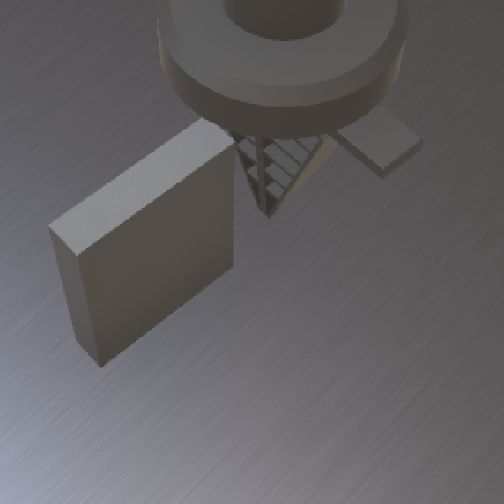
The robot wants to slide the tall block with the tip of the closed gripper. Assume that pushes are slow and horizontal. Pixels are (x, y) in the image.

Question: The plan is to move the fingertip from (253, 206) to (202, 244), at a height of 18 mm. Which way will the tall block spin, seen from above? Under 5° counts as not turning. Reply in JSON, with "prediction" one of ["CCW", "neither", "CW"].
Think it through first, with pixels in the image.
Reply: In the image, it goes mostly left.
The center of mass is at (150, 248). Projected to the push's height, it's at (153, 280).
The push's line passes through the center of mass.
Pushing left, through the center of mass, slides it with almost no turn.
Answer: {"prediction": "neither"}
